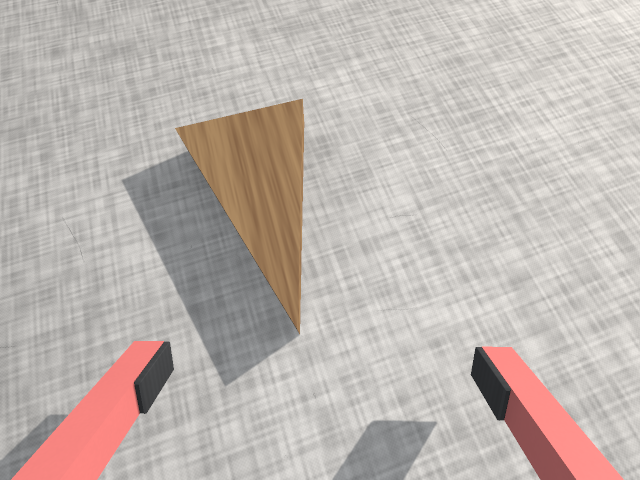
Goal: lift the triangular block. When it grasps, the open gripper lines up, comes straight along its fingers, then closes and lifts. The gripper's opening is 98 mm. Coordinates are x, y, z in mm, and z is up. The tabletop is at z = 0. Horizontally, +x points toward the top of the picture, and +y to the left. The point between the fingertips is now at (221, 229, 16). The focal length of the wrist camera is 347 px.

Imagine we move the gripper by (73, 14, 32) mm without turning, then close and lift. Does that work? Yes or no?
No

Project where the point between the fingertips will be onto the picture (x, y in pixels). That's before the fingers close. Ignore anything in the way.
(278, 112)

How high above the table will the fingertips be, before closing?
48 mm
